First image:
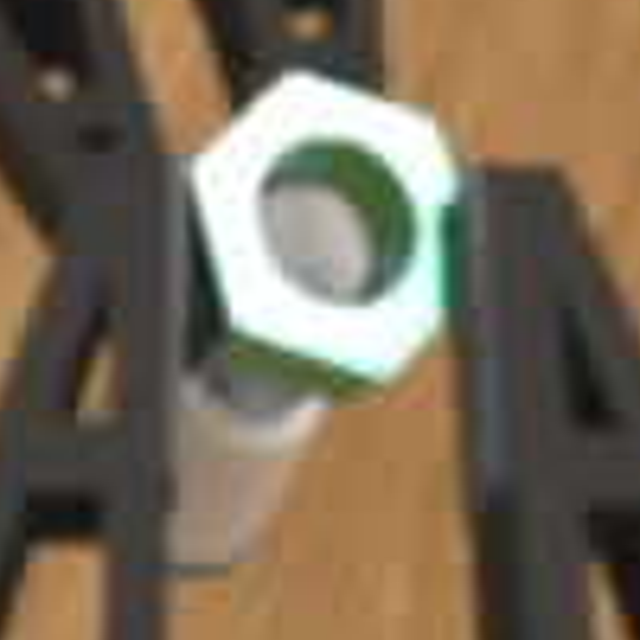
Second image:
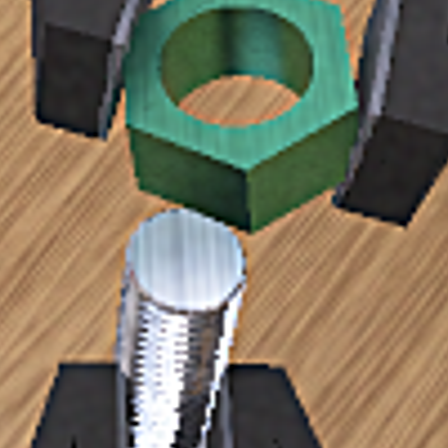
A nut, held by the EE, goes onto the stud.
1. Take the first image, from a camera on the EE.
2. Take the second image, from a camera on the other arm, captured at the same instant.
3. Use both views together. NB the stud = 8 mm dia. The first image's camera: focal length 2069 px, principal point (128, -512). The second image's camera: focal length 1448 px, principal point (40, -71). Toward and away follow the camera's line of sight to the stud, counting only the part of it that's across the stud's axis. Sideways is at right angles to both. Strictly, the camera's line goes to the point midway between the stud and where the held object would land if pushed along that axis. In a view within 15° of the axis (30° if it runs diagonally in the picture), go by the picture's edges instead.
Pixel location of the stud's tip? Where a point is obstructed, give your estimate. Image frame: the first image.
(302, 250)

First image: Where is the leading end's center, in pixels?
(298, 260)

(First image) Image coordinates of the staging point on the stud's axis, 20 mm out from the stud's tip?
(354, 124)

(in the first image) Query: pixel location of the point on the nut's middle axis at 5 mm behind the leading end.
(326, 230)

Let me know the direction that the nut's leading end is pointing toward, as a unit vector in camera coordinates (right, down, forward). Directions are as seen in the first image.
[-0.22, 0.59, 0.78]

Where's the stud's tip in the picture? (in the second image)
(187, 258)

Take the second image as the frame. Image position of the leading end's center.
(241, 133)

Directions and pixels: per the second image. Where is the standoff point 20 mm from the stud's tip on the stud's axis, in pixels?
(220, 75)

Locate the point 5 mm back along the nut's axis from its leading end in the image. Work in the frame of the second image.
(237, 83)

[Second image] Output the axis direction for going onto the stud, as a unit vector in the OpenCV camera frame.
[-0.01, 0.67, 0.74]

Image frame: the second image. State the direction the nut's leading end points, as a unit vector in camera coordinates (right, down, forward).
[0.15, 0.69, 0.71]

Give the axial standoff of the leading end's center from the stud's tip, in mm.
10.0 mm

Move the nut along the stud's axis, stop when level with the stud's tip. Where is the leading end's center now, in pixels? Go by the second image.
(223, 218)

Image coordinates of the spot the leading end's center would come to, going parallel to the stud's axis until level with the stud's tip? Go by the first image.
(275, 314)

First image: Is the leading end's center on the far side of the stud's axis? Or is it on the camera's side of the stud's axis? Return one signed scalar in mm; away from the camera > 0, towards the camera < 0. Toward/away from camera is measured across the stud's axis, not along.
-3.9

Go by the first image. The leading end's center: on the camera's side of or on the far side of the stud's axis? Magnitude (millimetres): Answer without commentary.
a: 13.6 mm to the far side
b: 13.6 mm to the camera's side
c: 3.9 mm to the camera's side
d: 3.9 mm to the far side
c

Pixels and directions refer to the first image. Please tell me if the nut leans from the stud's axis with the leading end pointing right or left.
Left

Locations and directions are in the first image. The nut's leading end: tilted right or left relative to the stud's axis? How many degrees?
Left, 8.5°

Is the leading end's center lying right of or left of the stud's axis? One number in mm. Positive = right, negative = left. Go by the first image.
0.0
